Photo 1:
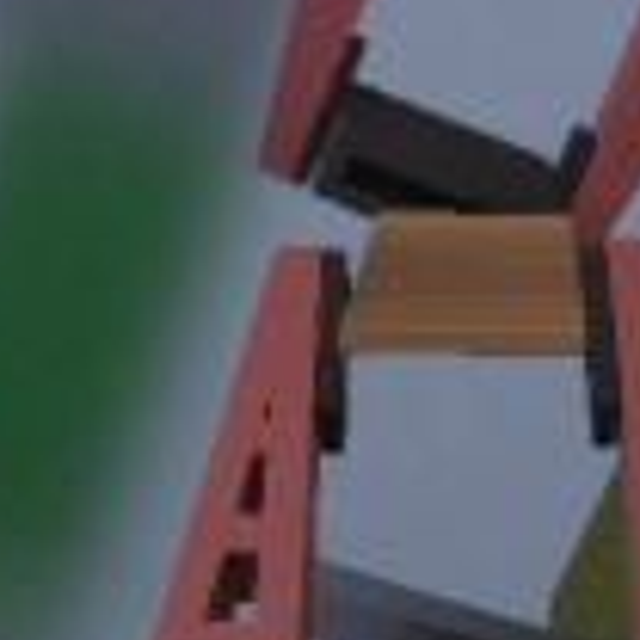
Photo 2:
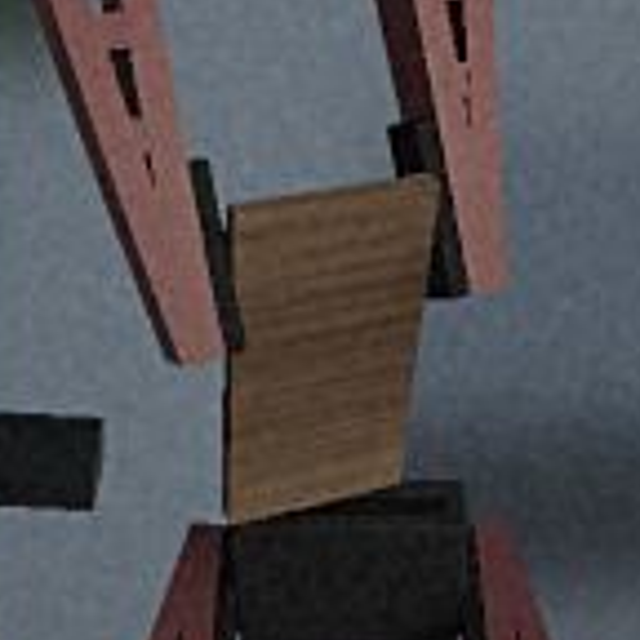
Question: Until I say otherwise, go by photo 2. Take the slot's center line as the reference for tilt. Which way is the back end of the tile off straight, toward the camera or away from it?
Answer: Toward the camera, by 3°.
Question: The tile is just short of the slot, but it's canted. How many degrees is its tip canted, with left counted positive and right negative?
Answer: +4°
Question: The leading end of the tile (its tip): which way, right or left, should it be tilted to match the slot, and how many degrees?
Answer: Right, 4°
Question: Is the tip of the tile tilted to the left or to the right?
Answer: The tip is tilted to the left.
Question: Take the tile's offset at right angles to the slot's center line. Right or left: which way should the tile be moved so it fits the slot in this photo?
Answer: right
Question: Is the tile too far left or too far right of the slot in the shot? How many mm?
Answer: Left, 4.3 mm
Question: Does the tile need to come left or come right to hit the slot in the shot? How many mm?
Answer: Right, 4.3 mm
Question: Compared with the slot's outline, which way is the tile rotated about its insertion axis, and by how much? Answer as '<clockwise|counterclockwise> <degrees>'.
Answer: counterclockwise 23
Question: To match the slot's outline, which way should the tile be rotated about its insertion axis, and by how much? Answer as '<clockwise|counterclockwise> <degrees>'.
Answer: clockwise 23
